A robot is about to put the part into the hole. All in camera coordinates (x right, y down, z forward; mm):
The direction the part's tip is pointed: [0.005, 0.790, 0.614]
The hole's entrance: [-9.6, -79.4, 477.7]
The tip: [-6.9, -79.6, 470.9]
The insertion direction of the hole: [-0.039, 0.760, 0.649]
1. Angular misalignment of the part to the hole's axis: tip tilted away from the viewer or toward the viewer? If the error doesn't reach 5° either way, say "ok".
ok
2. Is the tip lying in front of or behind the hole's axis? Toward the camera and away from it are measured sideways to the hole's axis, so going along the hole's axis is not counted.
in front
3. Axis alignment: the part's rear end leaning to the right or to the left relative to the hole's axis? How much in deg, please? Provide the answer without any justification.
2° left
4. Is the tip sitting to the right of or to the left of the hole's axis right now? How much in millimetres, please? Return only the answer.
2.6 mm right
